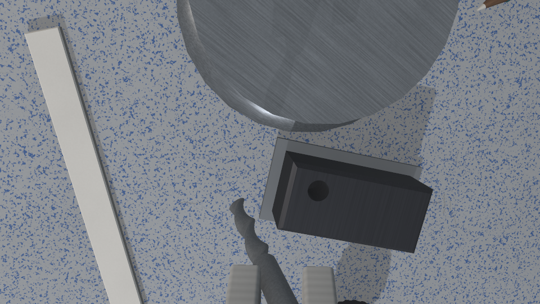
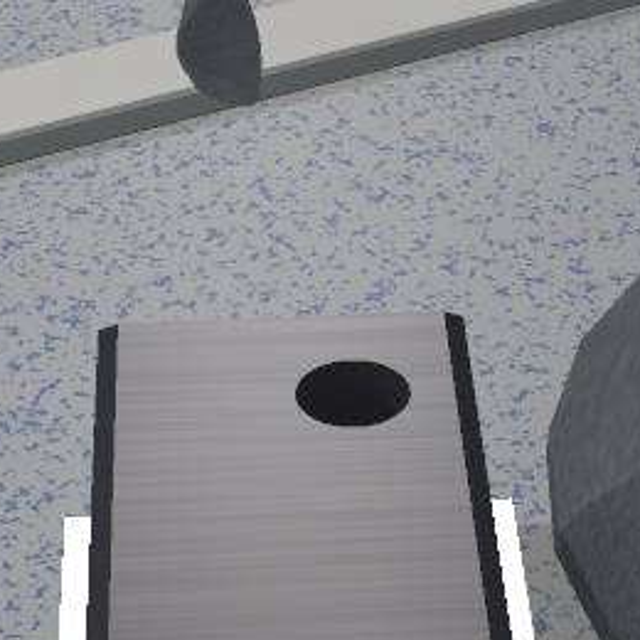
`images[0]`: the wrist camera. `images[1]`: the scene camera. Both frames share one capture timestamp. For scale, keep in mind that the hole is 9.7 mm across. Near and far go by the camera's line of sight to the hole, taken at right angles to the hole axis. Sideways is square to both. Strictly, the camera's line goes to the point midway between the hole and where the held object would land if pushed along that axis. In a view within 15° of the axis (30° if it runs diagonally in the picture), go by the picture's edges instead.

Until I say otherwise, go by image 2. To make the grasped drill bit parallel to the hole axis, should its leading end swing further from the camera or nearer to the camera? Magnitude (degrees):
Nearer, 11 degrees
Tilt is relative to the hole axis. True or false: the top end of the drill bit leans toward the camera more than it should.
True
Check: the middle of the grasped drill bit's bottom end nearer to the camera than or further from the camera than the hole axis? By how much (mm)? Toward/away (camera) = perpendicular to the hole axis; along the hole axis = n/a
Further, 35 mm
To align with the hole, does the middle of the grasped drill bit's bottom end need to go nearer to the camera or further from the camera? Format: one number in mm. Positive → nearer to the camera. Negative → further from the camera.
35
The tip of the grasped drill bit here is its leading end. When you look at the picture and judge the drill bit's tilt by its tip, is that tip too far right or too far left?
The tip is too far right.
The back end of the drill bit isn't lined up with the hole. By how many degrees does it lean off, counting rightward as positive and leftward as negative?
-4°
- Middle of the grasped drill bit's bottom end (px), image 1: (236, 204)
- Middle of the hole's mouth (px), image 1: (318, 190)
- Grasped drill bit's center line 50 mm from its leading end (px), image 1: (268, 273)
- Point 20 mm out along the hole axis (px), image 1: (329, 205)
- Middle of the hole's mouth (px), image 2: (352, 393)
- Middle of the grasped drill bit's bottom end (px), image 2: (224, 87)
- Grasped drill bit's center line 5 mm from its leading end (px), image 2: (217, 43)
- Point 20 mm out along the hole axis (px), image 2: (348, 182)
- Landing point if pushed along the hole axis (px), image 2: (230, 180)
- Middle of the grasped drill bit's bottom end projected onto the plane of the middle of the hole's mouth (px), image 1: (236, 197)
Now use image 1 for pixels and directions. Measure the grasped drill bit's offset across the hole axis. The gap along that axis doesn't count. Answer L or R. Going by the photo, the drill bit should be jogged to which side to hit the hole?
R
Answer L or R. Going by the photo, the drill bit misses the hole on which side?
L
